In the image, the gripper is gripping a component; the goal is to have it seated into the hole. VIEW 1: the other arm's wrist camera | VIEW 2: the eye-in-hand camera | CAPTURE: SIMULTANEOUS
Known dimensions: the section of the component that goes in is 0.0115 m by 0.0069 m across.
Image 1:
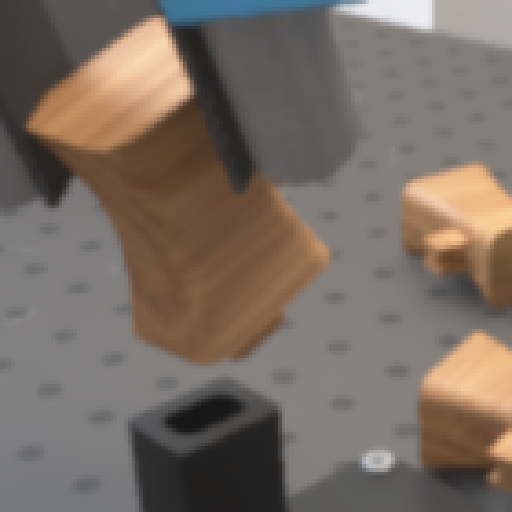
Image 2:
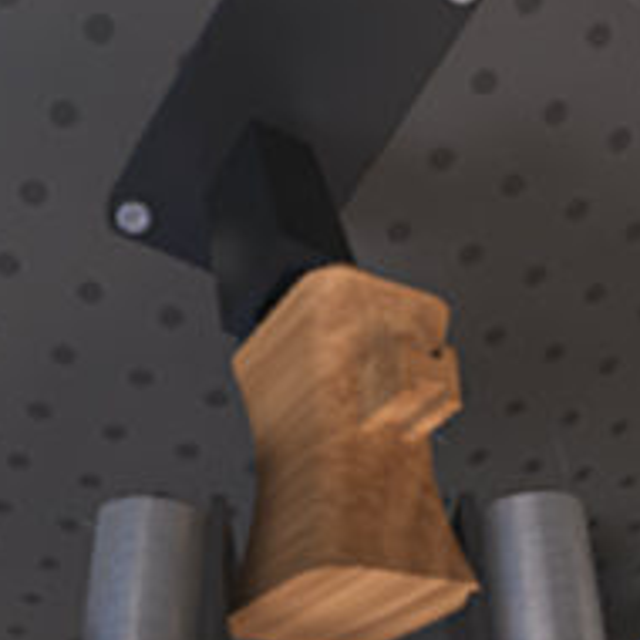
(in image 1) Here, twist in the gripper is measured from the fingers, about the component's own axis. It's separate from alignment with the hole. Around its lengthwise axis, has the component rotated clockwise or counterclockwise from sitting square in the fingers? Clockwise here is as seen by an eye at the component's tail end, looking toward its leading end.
clockwise
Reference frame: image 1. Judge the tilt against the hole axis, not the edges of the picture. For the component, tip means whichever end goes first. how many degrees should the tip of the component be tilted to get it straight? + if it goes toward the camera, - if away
+12°
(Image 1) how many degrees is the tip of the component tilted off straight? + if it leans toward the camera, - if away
-12°
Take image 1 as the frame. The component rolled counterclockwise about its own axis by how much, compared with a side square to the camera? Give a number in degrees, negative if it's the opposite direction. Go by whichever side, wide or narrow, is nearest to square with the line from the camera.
31
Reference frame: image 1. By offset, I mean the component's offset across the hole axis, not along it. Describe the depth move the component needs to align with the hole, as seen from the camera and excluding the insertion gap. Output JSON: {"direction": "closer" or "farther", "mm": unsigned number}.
{"direction": "closer", "mm": 5}
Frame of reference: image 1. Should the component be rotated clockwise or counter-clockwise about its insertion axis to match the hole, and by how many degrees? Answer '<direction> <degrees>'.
clockwise 5
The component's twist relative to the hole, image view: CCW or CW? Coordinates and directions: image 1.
CCW
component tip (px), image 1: [250, 334]
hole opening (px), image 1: [204, 413]
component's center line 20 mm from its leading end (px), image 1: [203, 227]
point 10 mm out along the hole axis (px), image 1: [198, 352]
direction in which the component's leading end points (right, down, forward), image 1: [0.21, 0.71, 0.67]
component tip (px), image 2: [336, 290]
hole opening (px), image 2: [290, 301]
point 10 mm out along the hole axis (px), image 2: [301, 344]
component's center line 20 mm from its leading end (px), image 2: [339, 422]
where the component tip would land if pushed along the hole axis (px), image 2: [323, 251]
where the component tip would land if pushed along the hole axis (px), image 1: [255, 389]
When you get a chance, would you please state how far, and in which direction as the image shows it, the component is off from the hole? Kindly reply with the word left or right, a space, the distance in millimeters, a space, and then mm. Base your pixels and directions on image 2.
right 6 mm
